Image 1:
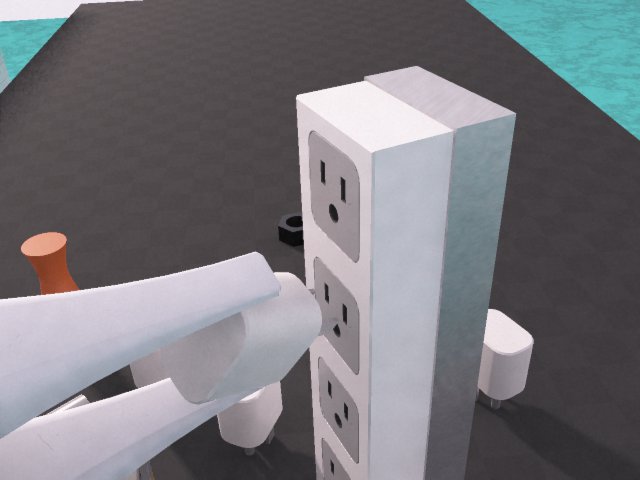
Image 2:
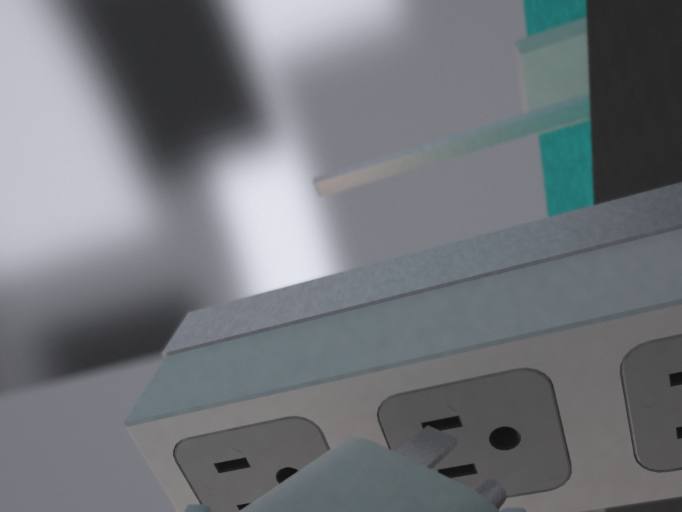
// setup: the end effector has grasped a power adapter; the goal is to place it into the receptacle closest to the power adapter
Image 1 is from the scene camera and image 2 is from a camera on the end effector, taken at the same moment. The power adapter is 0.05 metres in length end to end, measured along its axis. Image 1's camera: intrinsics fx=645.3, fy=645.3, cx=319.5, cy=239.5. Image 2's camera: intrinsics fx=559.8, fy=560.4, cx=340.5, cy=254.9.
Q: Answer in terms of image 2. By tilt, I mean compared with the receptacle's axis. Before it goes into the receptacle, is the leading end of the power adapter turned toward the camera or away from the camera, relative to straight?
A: away
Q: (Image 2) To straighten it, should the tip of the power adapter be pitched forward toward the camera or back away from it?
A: The tip should be pitched forward toward the camera.
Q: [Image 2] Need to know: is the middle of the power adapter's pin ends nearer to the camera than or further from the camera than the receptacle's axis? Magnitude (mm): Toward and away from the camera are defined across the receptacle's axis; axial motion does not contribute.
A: 1.7 mm nearer
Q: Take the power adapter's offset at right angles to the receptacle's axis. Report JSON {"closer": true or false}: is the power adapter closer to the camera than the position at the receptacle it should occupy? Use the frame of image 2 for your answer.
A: {"closer": true}
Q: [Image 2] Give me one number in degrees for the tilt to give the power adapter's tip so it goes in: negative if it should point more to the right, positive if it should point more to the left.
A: +30°
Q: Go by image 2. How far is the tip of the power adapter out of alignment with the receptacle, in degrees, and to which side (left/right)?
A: 30 degrees, right
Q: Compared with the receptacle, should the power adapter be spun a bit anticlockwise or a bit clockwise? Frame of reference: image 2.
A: anticlockwise
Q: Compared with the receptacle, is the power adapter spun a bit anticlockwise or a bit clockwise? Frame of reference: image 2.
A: clockwise
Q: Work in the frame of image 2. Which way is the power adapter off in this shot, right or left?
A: It's off to the left.
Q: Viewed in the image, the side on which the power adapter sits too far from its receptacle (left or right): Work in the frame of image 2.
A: Left
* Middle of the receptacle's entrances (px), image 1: [335, 315]
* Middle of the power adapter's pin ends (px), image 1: [312, 321]
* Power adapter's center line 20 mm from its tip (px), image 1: [273, 328]
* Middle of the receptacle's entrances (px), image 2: [475, 443]
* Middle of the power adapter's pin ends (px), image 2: [464, 476]
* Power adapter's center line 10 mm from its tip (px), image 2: [438, 503]
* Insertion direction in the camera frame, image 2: [0.09, -0.42, 0.90]
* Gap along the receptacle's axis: 9.6 mm
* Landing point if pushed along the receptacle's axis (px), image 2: [459, 438]
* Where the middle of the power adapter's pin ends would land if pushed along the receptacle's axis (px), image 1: [338, 312]
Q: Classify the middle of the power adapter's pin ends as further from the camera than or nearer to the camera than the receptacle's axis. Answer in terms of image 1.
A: Nearer
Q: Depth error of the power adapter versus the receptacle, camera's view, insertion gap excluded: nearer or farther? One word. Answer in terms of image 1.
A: nearer
